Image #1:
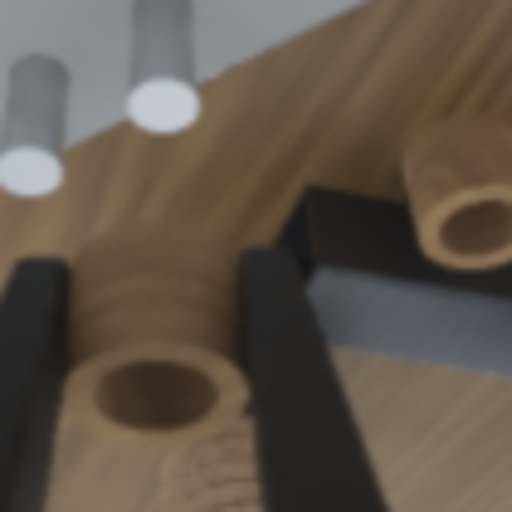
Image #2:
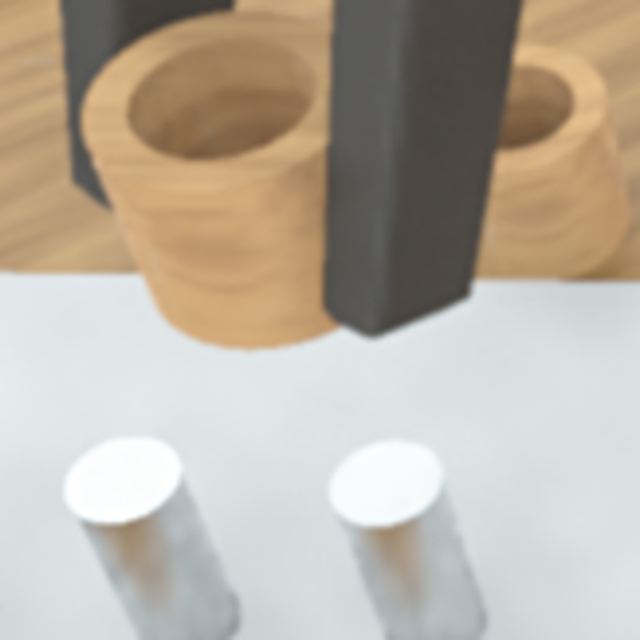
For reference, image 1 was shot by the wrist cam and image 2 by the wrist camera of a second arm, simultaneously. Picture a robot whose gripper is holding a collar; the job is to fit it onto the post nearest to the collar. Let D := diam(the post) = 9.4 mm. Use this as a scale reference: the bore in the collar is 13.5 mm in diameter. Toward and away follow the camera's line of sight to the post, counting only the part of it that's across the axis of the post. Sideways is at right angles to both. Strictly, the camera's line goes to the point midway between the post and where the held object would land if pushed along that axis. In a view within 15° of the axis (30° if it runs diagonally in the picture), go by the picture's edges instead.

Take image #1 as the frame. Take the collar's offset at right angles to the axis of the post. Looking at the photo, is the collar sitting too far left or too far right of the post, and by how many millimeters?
Too far left, 1.2 mm
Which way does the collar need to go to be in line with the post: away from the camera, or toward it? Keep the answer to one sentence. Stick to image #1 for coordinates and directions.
It needs to go toward the camera.
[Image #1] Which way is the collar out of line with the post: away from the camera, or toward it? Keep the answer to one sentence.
It is out of line away from the camera.
